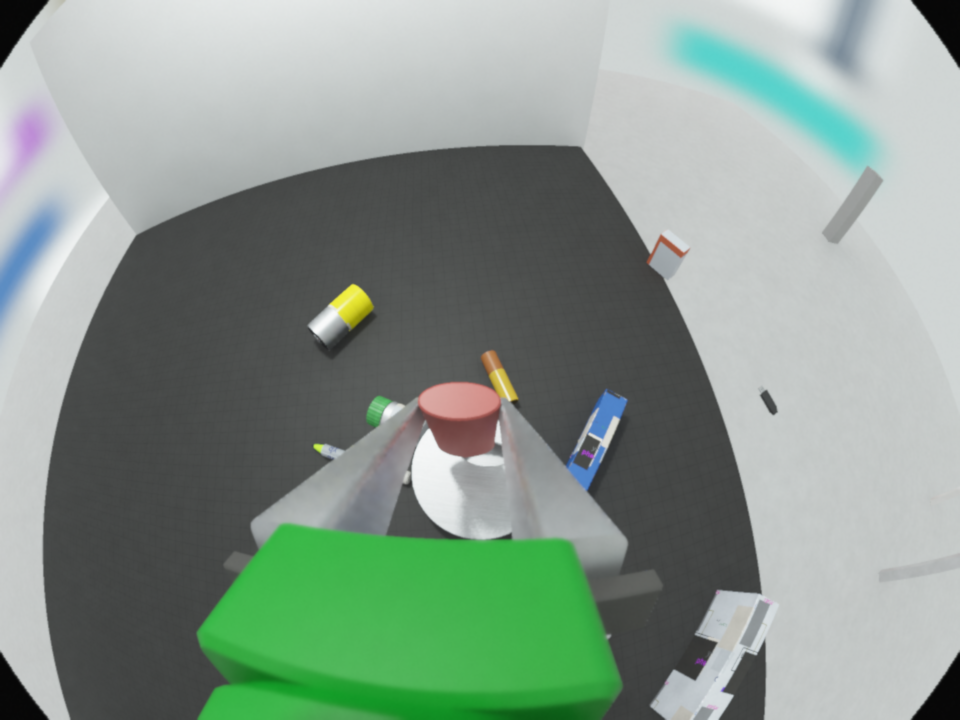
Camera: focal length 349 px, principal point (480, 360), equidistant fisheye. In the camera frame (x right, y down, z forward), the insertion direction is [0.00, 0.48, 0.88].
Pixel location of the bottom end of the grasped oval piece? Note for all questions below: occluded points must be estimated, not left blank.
(465, 443)
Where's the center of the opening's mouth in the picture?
(484, 453)
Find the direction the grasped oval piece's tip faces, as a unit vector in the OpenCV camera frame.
[0.00, 0.48, 0.88]
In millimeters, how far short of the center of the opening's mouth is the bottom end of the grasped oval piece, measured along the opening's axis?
Can't tell exactly from nearly end-on: roughly 8 to 35 mm. A look from the side would help.
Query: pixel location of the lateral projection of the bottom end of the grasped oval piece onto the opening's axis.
(485, 442)
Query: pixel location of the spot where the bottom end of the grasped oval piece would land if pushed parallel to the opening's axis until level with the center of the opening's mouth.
(467, 454)
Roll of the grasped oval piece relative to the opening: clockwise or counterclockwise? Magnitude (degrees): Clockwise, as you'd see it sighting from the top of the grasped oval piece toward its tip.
counterclockwise, 7°
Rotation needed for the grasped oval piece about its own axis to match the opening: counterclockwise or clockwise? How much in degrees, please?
clockwise, 7°
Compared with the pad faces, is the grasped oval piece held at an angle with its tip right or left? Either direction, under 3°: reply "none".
none
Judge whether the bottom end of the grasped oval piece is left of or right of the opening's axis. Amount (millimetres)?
left, 13.0 mm
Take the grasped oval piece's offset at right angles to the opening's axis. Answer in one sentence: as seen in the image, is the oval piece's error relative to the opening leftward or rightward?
Its error is leftward.
